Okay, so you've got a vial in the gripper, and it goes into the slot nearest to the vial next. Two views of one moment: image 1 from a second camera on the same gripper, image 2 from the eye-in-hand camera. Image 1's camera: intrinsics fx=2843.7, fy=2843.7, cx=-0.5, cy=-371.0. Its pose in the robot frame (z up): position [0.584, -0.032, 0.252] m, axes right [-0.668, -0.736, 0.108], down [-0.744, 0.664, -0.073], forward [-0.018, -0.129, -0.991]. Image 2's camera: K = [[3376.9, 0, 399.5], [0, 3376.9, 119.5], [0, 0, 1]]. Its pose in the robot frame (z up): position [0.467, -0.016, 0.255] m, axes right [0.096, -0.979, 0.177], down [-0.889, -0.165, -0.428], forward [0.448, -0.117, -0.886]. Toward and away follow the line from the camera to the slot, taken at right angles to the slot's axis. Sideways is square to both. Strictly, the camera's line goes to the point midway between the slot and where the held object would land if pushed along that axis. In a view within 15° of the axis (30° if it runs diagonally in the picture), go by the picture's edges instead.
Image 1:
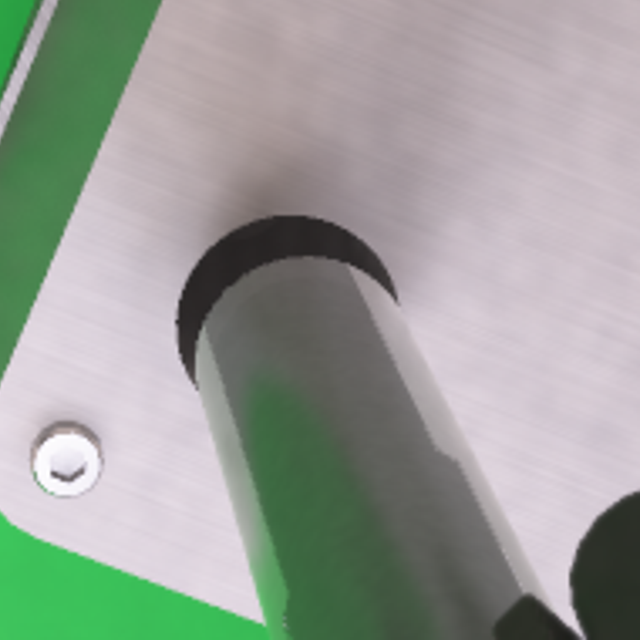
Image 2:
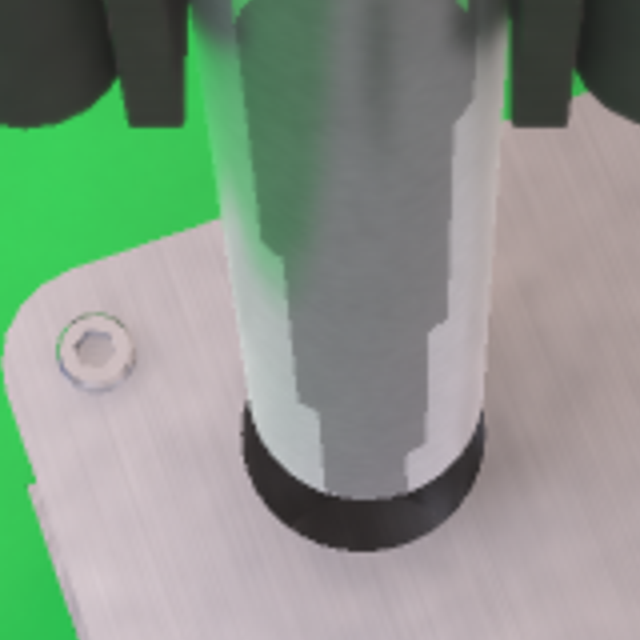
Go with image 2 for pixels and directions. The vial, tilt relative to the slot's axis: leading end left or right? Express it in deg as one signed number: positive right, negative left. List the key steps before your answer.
Leading end at (366, 390)
50 mm back along its center line: (351, 31)
If it were straight, that would be at (355, 26)
The difference has a component of 3.8 px left
At about 24.38 px/mm, that's 3.8 / 24.38 = 0.2 mm
Its rear end leans asin(0.2 / 50) = 0° that way
Answer: 0
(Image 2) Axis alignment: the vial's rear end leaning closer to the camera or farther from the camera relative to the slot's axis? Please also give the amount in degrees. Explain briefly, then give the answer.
If it were straight, the vial would be seen about 17° from end-on
It's seen about 17° from end-on
Its rear end leans 17 - 17 = 0°
Answer: 0°
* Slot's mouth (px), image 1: (288, 324)
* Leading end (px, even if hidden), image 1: (301, 356)
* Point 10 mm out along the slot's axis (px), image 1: (312, 384)
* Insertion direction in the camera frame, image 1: [-0.04, -0.10, 0.99]
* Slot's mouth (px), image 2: (363, 432)
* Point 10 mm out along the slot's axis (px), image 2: (361, 379)
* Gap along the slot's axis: 6.7 mm
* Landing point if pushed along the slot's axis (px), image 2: (367, 426)
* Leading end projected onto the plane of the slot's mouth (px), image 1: (286, 317)
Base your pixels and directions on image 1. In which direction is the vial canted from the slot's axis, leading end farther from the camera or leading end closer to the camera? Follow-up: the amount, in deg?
0°
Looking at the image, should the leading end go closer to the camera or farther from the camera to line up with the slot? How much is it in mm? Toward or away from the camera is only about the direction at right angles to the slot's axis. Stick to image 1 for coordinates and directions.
Farther, 0.5 mm
